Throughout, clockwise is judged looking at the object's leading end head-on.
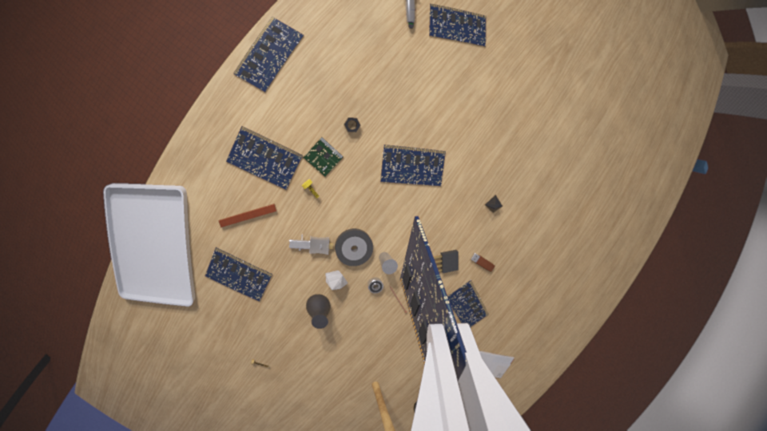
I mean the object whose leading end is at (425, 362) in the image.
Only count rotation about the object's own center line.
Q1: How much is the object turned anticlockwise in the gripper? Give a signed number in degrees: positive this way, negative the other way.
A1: -14
